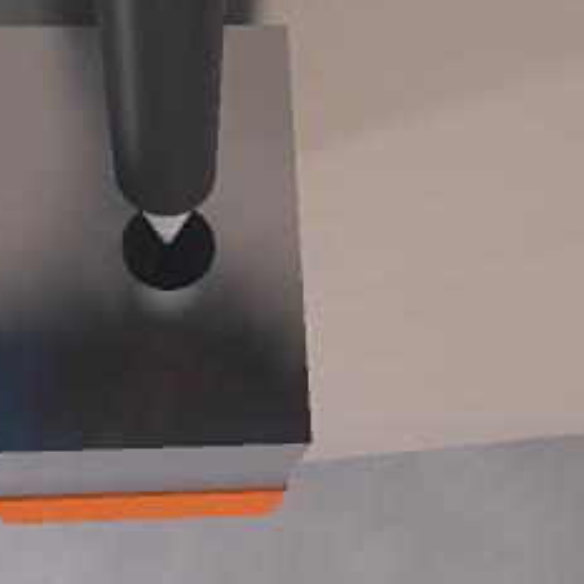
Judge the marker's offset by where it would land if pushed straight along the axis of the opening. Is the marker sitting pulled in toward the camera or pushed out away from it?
Pushed out away from the camera, 1.3 mm.

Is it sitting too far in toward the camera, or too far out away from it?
Too far out away from it

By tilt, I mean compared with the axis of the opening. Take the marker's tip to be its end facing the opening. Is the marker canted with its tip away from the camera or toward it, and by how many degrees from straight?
Tip toward the camera, 6°

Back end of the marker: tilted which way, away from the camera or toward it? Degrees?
Away from the camera, 6°

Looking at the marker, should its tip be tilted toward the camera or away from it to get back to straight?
away
